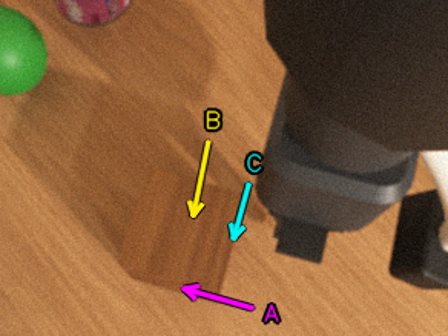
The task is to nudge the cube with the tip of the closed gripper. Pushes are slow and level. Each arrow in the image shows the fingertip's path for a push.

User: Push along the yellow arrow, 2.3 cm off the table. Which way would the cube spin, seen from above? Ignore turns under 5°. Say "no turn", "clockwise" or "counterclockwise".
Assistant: no turn
